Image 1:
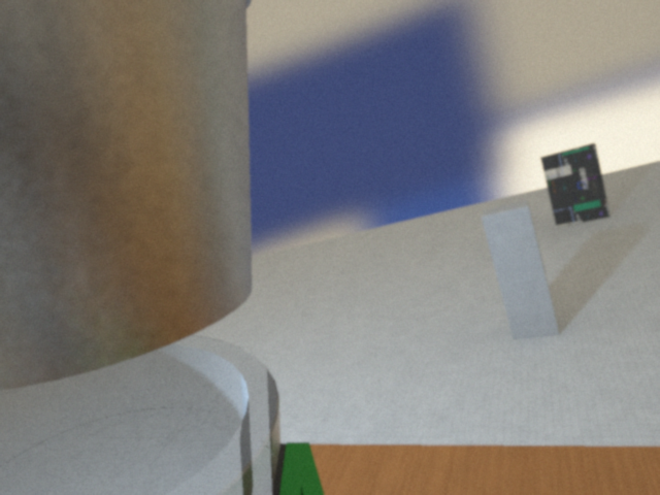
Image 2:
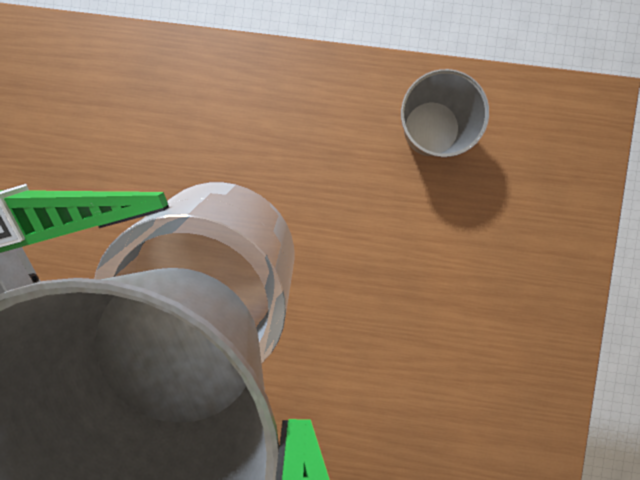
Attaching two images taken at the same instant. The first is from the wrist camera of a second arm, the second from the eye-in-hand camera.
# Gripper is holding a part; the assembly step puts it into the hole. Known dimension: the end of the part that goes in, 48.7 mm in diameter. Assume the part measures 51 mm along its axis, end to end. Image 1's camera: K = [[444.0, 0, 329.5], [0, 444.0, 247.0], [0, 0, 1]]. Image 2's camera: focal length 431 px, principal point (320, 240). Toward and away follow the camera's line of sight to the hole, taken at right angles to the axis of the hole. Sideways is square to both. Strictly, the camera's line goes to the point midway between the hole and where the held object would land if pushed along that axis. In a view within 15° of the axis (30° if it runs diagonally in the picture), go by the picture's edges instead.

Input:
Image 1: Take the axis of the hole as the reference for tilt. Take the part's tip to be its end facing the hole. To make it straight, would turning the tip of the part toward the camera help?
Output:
No
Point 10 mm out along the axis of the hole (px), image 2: (180, 322)
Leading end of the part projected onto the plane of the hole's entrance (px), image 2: (194, 317)
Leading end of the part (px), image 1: (109, 316)
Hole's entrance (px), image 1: (100, 411)
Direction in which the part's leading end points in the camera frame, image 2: [-0.02, -0.17, 0.99]

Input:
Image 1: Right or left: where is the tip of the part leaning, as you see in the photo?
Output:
right

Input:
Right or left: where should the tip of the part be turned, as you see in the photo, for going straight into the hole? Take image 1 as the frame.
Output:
left
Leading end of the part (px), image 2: (177, 348)
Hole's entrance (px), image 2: (189, 307)
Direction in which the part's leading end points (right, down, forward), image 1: [0.15, 0.97, 0.19]
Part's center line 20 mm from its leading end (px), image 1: (78, 199)
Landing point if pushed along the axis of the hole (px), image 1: (122, 411)

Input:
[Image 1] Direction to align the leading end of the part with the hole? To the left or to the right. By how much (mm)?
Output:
3.5 mm left

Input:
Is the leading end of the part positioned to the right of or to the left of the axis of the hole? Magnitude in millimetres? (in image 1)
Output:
3.5 mm right
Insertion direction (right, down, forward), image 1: [0.00, 0.97, 0.26]
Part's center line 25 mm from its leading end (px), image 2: (144, 391)
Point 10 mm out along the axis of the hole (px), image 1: (92, 361)
